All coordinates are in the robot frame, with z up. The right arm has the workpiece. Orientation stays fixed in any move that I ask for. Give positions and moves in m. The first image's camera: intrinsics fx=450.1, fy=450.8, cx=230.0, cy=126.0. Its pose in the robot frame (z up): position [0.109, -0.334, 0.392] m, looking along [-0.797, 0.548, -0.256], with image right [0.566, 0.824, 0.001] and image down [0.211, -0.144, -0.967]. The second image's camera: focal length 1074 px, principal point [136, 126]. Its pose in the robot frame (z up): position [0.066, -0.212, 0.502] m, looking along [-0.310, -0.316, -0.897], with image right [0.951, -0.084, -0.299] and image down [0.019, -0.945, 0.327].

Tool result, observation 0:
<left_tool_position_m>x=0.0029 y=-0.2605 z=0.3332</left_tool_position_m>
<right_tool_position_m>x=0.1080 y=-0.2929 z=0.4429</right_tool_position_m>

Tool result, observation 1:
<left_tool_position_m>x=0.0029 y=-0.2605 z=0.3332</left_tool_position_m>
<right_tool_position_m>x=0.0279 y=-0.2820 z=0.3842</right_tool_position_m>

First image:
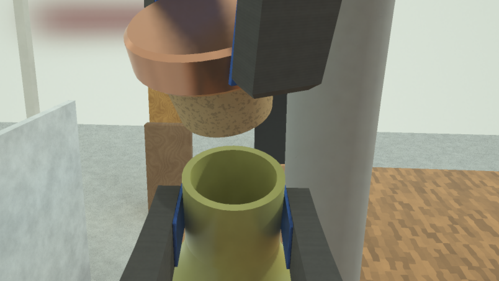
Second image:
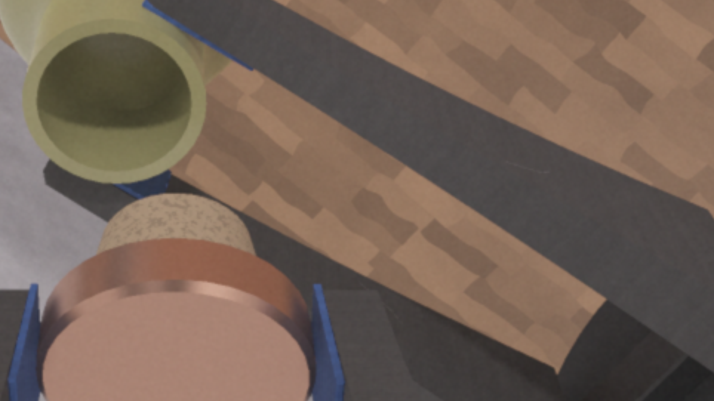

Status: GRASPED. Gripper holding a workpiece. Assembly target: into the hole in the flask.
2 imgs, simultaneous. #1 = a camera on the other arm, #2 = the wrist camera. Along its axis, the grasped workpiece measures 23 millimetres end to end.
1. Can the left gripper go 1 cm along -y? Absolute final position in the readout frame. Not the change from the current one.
x=0.0029 y=-0.2705 z=0.3332

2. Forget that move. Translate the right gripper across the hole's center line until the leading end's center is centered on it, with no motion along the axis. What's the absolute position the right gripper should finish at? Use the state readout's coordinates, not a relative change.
x=0.0191 y=-0.2733 z=0.3880
